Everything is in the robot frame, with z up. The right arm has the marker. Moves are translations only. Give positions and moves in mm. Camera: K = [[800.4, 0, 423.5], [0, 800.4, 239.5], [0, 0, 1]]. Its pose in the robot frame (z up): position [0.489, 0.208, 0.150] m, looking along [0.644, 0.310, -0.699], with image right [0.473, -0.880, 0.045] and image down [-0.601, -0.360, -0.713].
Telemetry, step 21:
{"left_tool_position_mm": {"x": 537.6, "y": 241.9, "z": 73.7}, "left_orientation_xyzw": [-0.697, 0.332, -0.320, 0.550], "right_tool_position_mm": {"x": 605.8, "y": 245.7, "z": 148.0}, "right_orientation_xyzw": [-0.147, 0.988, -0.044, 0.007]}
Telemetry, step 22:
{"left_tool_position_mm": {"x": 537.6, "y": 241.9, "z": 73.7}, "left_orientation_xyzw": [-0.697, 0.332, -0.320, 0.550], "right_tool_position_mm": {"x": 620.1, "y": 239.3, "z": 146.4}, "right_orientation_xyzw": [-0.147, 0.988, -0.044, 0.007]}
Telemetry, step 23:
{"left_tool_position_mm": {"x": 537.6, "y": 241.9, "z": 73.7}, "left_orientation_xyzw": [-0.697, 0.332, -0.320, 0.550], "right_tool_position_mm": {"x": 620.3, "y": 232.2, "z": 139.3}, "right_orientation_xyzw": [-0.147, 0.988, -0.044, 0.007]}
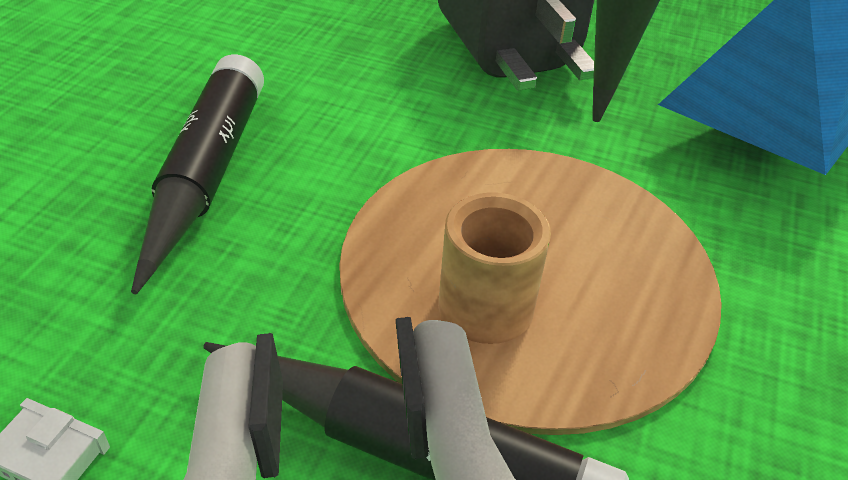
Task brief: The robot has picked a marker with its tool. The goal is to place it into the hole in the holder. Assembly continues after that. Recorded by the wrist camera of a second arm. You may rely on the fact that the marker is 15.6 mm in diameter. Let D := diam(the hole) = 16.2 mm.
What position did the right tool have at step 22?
{"x": 620.1, "y": 239.3, "z": 146.4}
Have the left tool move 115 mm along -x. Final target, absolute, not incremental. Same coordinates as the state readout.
{"x": 422.6, "y": 241.9, "z": 73.7}
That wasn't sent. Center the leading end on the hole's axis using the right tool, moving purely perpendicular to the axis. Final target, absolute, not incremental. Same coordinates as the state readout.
{"x": 613.2, "y": 246.5, "z": 139.3}
